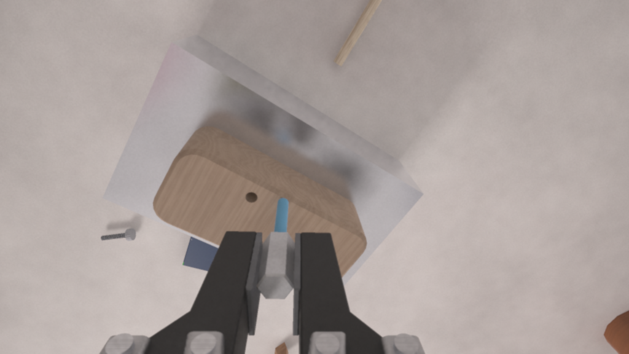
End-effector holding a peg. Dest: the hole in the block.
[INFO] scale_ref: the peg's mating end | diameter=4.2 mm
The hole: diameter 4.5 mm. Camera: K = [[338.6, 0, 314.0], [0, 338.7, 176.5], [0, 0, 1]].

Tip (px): (283, 202)
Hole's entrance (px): (251, 197)
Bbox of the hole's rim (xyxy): [245, 192, 257, 202]
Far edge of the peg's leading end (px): (282, 207)
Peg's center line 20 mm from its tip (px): (280, 234)
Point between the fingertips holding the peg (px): (278, 253)
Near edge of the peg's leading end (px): (283, 198)
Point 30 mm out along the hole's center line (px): (242, 248)
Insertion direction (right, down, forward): [-0.07, -0.44, 0.89]
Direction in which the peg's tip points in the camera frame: [-0.04, -0.44, 0.89]
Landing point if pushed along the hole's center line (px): (283, 202)
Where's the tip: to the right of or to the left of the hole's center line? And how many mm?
12 mm right
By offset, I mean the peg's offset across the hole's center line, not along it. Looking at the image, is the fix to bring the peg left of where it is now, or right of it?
The fix is to bring it left.
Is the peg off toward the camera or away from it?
away
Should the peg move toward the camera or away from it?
toward
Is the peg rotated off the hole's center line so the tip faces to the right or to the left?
Right
